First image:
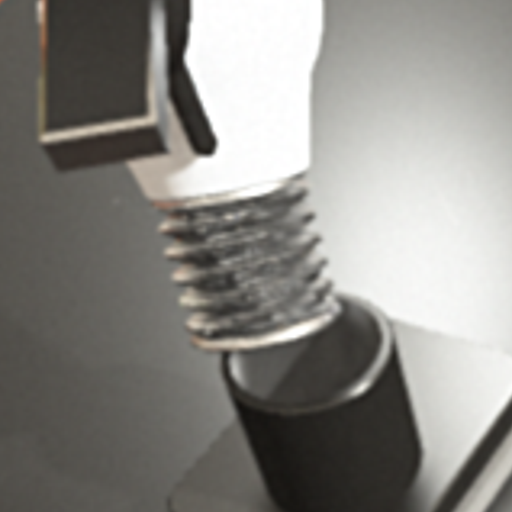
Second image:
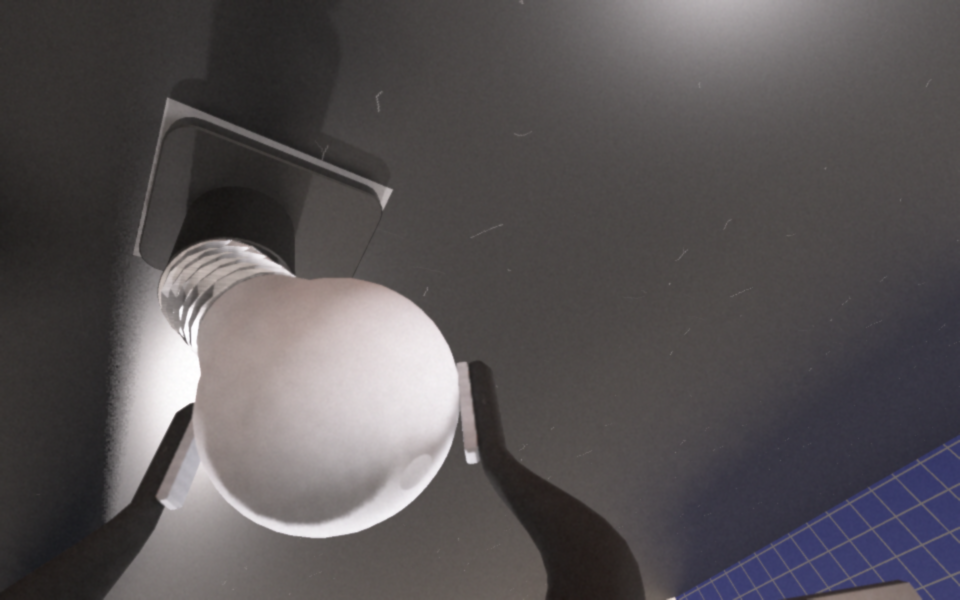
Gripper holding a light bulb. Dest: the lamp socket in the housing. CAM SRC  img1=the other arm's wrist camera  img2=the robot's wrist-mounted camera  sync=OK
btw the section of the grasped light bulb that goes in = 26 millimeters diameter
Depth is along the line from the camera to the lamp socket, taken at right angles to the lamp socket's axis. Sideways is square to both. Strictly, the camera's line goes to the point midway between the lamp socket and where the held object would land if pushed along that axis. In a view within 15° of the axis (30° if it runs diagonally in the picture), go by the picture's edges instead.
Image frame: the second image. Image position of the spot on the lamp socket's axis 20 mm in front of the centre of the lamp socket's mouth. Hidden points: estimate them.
[224, 339]
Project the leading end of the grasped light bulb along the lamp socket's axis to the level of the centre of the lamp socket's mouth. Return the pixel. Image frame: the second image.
[220, 273]
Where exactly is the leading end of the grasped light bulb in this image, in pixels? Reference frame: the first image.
[267, 330]
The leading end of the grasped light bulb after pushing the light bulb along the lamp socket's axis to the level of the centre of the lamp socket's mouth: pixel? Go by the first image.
[276, 355]
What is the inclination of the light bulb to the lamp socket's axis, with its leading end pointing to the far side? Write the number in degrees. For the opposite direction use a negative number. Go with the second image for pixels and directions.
17
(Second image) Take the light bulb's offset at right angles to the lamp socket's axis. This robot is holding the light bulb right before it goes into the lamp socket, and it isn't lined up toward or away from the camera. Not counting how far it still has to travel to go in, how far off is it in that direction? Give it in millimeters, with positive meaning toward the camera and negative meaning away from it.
+4.3 mm
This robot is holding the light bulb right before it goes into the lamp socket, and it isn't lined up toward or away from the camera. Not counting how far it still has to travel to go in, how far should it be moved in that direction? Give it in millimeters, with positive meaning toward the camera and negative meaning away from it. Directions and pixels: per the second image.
-4.3 mm
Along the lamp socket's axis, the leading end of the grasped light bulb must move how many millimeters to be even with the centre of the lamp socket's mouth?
6.1 mm
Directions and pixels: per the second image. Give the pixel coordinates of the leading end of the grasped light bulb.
[217, 287]
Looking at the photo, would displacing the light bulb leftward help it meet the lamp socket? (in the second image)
No
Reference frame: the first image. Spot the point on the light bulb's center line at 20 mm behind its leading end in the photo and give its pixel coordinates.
[237, 215]
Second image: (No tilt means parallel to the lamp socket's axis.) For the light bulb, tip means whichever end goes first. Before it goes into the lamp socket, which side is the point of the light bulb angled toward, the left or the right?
It's angled toward the left.
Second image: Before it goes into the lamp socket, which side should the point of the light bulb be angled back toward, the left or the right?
It should be angled back toward the right.
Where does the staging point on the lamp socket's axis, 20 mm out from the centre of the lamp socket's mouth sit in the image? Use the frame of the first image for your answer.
[279, 261]
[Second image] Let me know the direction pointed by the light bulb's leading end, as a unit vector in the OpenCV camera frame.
[-0.73, -0.38, 0.57]
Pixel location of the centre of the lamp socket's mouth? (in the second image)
[232, 288]
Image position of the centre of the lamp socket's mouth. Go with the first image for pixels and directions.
[307, 348]
